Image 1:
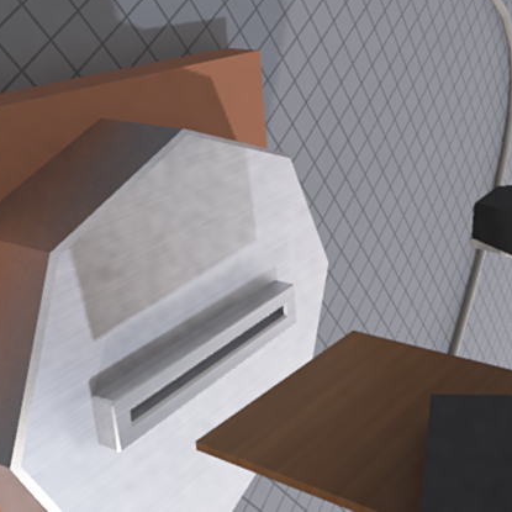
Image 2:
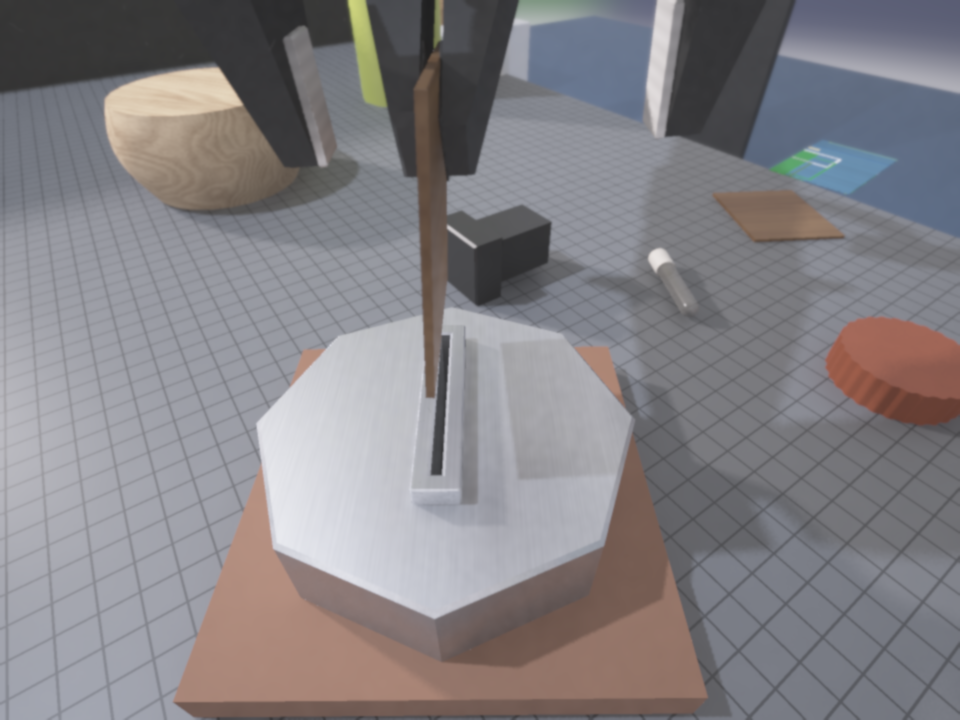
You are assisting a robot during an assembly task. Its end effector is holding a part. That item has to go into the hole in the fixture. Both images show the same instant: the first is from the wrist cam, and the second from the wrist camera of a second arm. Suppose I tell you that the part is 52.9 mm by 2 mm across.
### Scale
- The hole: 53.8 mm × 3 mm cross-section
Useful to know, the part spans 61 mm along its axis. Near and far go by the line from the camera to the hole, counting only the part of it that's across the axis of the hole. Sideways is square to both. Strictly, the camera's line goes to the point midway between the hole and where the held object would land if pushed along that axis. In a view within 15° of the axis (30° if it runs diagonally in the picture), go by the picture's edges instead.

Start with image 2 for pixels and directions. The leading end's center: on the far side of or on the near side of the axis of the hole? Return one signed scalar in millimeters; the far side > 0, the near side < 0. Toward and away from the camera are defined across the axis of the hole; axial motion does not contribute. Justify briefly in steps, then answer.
Image 2: leading end at (438, 330), hole at (441, 394)
Image 1: leading end at (283, 382), hole at (218, 357)
Let g be the gap along the axis, d the offset away from image 2's camera, and s the offset to the right in image 2
s ≈ 0.5 mm
In image 2 it looks 16.6 mm out along the axis: 0.7 g + 0.72 d = 16.6
In image 1 it looks 15.5 mm out along the axis: 0.8 g - 0.43 d - 0.42 s = 15.5
Solving: g = 21.0 mm, d = 2.6 mm
Final answer: 2.6
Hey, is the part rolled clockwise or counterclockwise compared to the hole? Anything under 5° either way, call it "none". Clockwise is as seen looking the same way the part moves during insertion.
none
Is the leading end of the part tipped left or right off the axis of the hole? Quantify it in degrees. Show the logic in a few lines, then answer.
Leading end at (438, 330)
50 mm back along its center line: (434, 123)
If it were straight, that would be at (422, 129)
The difference has a component of 13.4 px right
At about 5.09 px/mm, that's 13.4 / 5.09 = 2.6 mm
Its rear end leans asin(2.6 / 50) = 3° that way, so its leading end points left
Final answer: left, 3°
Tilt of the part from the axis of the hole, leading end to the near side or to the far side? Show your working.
If it were straight, the part would be seen about 51° from end-on
It's seen about 55° from end-on
Its rear end leans 55 - 51 = 4° to the far side, so its leading end points to the near side
Final answer: near side
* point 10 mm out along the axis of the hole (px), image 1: (251, 366)
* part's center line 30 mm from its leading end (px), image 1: (393, 416)
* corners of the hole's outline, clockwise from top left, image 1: (132, 411), (285, 305), (286, 315), (134, 423)
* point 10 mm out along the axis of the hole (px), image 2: (439, 368)
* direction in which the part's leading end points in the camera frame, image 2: [-0.04, 0.79, 0.61]
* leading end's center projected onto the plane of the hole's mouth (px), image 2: (442, 387)
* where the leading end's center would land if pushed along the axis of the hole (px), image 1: (211, 361)
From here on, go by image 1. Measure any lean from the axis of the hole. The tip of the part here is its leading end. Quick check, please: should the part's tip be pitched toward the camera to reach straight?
Yes
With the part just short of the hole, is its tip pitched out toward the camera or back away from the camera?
Back away from the camera
